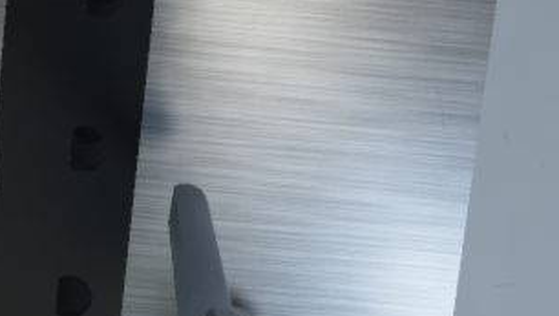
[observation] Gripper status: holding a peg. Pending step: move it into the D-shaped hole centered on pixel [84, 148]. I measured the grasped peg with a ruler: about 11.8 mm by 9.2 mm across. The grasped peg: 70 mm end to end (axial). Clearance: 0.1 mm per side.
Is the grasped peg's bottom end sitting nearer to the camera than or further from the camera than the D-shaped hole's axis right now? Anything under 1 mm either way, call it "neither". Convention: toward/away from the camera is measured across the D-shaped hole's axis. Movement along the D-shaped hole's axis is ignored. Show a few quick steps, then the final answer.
Tip at (184, 204), D-shaped hole at (84, 148)
Gap along the axis ≈ 6.6 mm
Pushed straight in, it lands at (182, 192)
Its miss has a component of 42.6 px further from the camera
Scale that way ≈ 3.72 px/mm
Offset = 42.6 / 3.72 = 11.5 mm
Answer: further
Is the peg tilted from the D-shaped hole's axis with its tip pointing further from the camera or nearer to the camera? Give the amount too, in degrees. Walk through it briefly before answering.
Tip at (184, 204)
30 mm back along its center line: (195, 278)
If it were straight, that would be at (195, 278)
The difference has a component of 0.0 px further from the camera
At about 4.67 px/mm, that's 0.0 / 4.67 = 0.0 mm
Its back end leans asin(0.0 / 30) = 0° that way
Answer: 0 degrees
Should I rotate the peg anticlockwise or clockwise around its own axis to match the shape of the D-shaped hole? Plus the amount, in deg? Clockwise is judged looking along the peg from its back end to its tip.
anticlockwise, 3 degrees
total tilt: 0 degrees
